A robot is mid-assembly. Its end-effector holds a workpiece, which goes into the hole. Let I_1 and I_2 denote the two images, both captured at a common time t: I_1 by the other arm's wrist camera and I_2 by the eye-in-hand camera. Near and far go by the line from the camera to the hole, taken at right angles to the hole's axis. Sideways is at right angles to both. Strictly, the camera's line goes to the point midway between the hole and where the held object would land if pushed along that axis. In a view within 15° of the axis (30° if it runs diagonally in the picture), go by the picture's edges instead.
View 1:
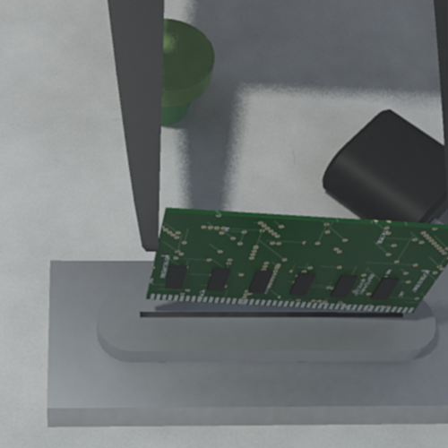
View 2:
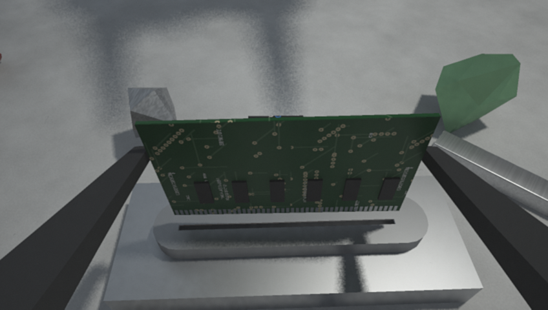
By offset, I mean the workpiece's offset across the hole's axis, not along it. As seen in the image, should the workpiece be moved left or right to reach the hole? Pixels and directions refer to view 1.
Left

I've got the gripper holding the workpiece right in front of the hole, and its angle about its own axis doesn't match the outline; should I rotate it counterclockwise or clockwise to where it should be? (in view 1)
Rotate it 2° counterclockwise.

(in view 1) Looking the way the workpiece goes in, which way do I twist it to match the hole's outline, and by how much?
Counterclockwise, 2°

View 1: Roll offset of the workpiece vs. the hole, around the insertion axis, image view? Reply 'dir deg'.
cw 2

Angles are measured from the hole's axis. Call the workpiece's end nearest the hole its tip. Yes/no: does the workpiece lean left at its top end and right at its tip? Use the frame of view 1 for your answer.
no

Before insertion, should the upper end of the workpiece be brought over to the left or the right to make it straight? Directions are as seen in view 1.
left
